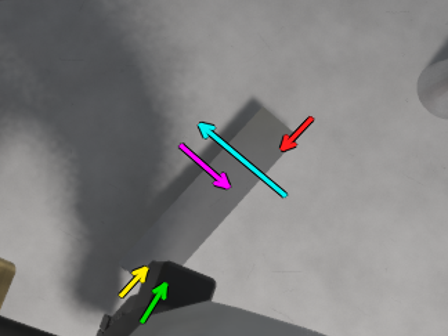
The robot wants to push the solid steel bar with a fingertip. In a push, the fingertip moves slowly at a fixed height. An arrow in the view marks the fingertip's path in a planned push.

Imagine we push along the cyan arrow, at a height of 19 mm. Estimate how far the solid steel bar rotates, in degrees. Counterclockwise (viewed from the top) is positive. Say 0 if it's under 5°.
44
